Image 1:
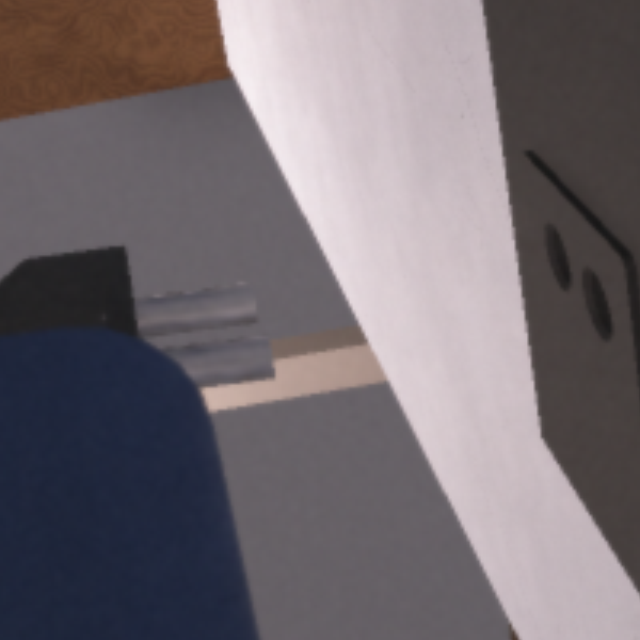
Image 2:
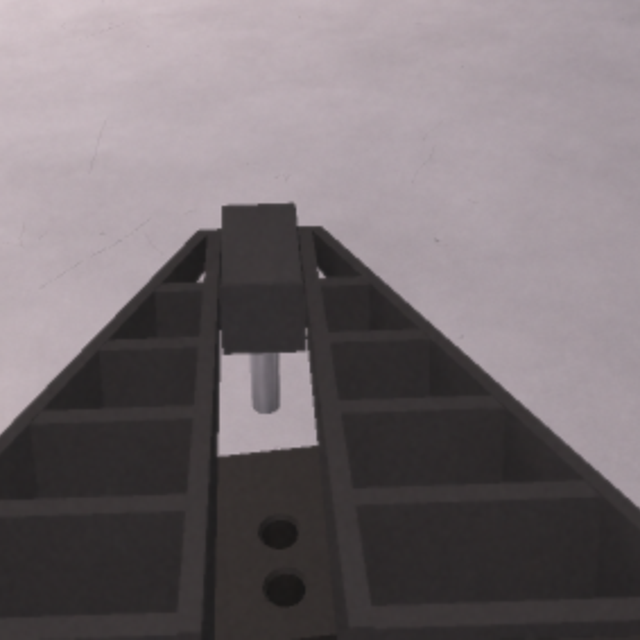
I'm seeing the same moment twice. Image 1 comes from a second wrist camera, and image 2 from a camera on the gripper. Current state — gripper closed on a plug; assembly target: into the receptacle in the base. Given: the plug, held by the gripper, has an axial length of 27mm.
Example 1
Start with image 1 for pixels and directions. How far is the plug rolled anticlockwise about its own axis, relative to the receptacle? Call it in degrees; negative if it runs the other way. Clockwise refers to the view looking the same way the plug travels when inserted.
-2.6

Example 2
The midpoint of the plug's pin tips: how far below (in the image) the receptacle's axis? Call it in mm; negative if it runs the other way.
-1

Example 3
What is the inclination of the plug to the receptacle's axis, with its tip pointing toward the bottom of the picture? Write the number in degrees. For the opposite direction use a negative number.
2.3
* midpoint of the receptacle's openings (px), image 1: [576, 279]
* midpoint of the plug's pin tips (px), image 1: [262, 328]
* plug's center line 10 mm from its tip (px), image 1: [176, 340]
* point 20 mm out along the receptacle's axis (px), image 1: [401, 310]
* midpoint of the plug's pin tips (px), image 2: [265, 380]
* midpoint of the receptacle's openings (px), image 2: [282, 558]
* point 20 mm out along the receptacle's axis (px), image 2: [273, 464]
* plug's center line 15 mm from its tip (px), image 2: [262, 303]
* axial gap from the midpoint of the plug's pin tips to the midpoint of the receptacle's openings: 36 mm
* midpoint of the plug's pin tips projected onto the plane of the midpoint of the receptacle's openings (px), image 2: [281, 551]
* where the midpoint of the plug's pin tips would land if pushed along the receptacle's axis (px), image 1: [571, 274]

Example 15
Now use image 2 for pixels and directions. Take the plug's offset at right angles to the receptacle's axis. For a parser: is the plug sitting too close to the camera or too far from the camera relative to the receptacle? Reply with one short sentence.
It is too far from the camera.

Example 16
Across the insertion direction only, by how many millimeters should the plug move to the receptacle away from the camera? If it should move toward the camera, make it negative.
-1 mm
